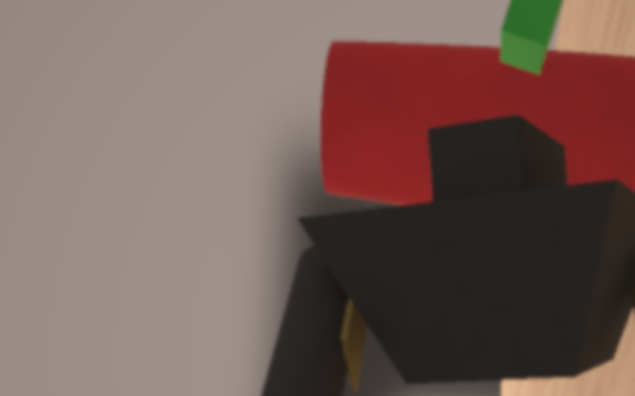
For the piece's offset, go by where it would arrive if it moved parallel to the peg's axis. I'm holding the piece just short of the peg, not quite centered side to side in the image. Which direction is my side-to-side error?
Rightward.
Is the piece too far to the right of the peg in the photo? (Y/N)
Y
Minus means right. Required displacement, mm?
1.0 mm
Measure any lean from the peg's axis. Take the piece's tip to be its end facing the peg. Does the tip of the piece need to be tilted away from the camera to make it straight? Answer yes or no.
no
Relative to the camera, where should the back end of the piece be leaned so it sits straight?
Away from the camera
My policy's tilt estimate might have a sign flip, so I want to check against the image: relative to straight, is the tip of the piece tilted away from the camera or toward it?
The tip is tilted away from the camera.
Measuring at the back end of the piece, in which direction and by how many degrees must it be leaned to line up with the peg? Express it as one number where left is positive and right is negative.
+22°
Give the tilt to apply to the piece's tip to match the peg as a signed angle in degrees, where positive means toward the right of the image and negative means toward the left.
+22°
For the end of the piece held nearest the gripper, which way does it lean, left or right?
right
